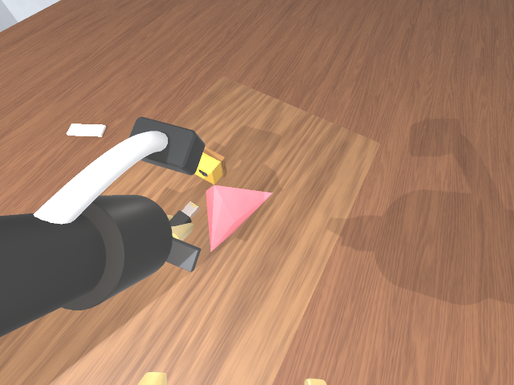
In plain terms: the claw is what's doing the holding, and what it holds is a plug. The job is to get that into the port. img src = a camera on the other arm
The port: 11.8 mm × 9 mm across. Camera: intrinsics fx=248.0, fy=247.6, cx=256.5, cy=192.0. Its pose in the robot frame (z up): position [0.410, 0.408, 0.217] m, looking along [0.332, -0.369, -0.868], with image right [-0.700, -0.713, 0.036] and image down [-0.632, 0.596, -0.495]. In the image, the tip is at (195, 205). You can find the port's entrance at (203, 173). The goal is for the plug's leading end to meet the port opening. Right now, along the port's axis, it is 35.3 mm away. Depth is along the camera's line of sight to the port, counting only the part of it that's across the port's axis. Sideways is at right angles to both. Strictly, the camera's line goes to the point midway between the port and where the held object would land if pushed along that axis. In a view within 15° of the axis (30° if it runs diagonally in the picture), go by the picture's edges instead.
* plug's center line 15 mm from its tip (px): (185, 215)
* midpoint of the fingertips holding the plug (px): (180, 223)
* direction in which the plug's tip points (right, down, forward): [0.55, -0.72, 0.43]
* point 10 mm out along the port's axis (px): (197, 179)
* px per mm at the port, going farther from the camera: 0.3
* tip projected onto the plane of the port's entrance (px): (214, 181)

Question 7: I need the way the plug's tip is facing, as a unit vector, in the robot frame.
[0.21, -0.98, 0.01]

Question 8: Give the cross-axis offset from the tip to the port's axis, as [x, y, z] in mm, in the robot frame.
[14.4, 3.7, 5.6]

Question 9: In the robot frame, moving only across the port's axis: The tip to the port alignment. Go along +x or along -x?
+x

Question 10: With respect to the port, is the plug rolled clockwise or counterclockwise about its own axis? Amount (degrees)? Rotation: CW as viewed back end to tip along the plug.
Unclear from this view: probably between 12° clockwise and 31° counterclockwise. A closer look or another angle would help.

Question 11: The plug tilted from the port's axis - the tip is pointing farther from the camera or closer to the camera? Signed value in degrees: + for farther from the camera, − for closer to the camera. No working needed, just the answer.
-1
